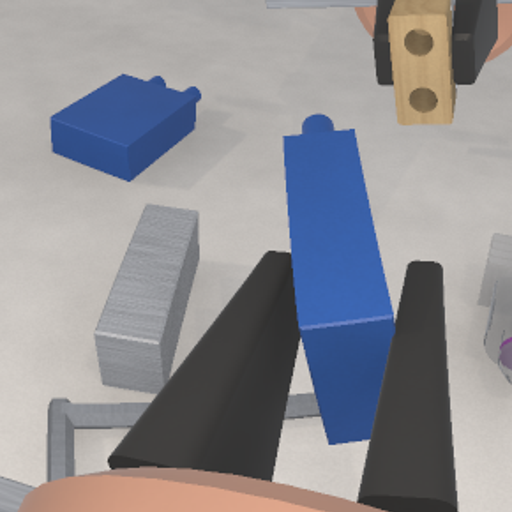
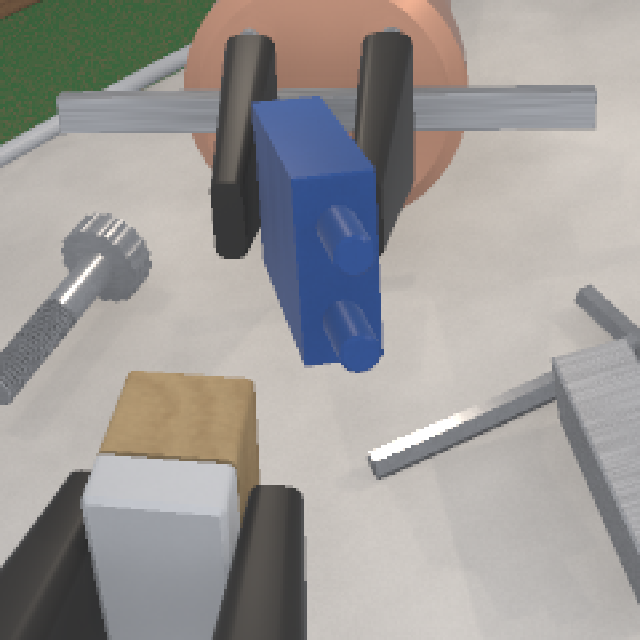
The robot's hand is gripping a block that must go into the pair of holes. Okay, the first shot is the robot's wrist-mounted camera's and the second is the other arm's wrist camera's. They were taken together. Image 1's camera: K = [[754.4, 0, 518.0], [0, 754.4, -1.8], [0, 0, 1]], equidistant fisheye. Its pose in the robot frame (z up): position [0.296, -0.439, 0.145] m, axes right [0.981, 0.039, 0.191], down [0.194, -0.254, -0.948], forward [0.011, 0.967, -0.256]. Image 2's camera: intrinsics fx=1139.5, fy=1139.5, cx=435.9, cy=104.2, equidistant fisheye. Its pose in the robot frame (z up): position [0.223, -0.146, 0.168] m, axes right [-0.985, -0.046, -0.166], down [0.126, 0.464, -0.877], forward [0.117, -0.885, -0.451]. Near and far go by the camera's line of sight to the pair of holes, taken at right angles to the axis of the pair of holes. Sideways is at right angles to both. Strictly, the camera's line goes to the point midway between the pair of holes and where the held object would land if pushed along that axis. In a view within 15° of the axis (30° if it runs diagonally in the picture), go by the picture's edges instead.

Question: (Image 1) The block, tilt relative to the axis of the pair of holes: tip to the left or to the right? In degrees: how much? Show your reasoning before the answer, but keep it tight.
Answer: Tip at [321, 156]
50 mm back along its center line: [346, 326]
If it were straight, that would be at [262, 306]
The difference has a component of 85.7 px to the right
At about 5.7 px/mm, that's 85.7 / 5.7 = 15.0 mm
Its rear end leans asin(15.0 / 50) = 17° that way, so its tip points to the left
Answer: Left, 17 degrees

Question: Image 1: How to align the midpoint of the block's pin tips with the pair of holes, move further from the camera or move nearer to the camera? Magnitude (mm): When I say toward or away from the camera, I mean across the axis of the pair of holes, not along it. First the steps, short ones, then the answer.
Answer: Image 1: tip at [321, 156], pair of holes at [421, 71]
Image 2: tip at [358, 307], pair of holes at [199, 478]
Let g be the gap along the axis, d the offset away from image 1's camera, and s the offset to the right in image 1
s ≈ -17.1 mm
In image 1 it looks 24.5 mm out along the axis: 0.45 g + 0.89 d + 0.08 s = 24.5
In image 2 it looks 33.0 mm out along the axis: 0.67 g - 0.6 d - 0.44 s = 33.0
Solving: g = 44.1 mm, d = 6.8 mm
Answer: Nearer, 6.8 mm

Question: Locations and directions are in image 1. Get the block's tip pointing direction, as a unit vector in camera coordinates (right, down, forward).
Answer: [-0.29, -0.44, 0.85]

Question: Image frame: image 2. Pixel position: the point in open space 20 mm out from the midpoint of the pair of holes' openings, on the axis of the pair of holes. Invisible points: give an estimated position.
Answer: [222, 388]

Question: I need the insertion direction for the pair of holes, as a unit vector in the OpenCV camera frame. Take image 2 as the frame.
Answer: [0.01, 0.38, -0.93]

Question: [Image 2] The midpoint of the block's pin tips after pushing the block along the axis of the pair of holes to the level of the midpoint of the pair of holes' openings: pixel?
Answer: [340, 487]

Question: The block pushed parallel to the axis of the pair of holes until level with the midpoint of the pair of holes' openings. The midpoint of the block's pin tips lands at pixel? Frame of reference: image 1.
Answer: [355, 73]
